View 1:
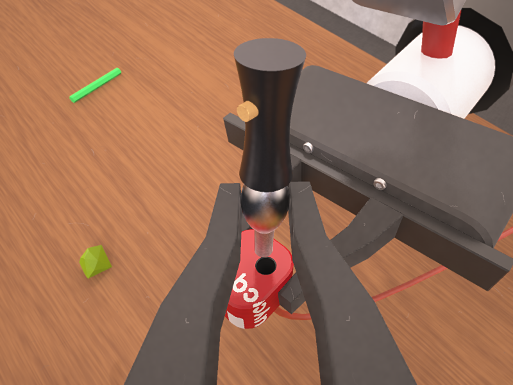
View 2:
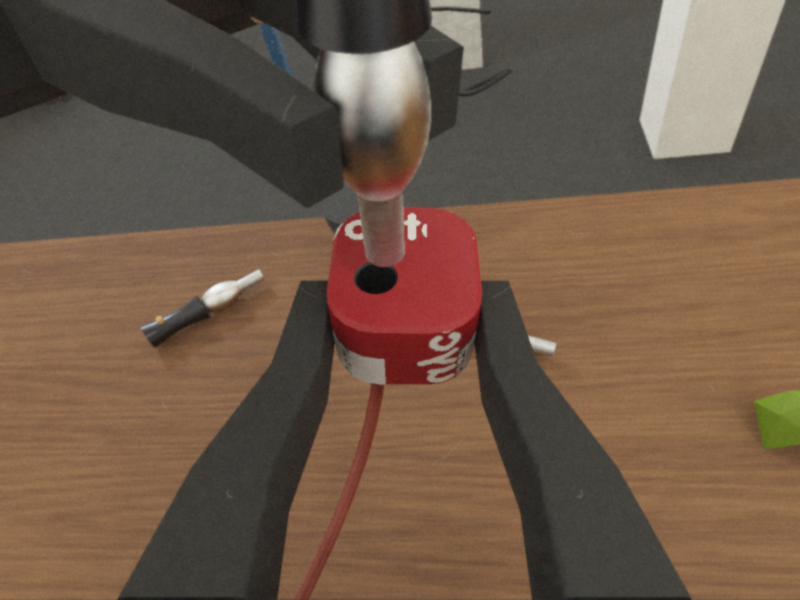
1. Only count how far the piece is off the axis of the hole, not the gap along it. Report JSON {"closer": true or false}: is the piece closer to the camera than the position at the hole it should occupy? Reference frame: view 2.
{"closer": true}

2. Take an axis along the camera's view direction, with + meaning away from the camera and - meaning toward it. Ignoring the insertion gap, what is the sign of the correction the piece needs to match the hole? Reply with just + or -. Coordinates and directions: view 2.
+

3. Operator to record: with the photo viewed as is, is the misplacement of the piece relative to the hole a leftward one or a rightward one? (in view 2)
Rightward

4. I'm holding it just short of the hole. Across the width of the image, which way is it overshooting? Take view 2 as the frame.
To the right.

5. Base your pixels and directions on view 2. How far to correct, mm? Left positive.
1.7 mm

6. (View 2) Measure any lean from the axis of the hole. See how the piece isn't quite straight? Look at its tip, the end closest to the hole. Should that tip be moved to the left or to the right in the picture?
Left
